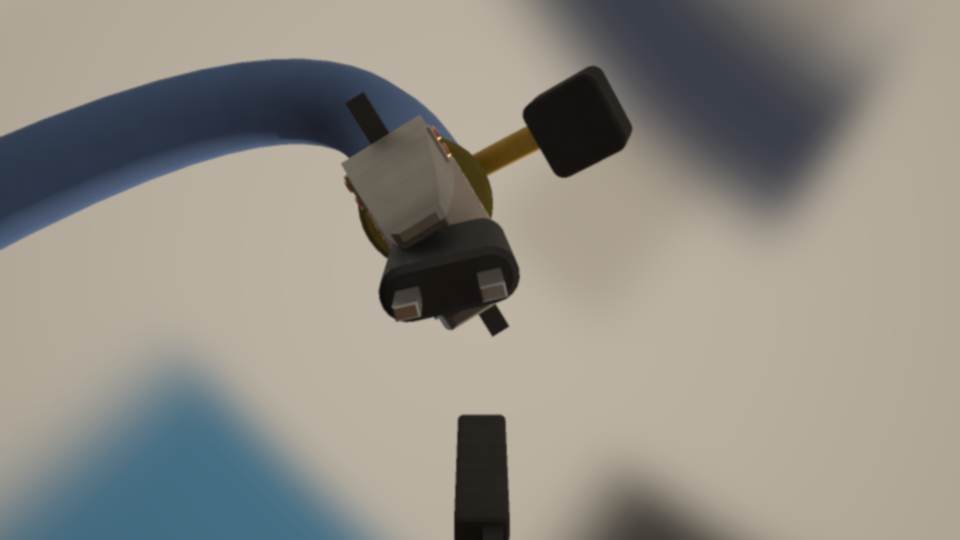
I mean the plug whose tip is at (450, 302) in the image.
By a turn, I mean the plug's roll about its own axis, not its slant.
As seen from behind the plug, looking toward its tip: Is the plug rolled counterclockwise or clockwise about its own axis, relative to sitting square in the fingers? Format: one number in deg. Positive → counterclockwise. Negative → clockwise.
18
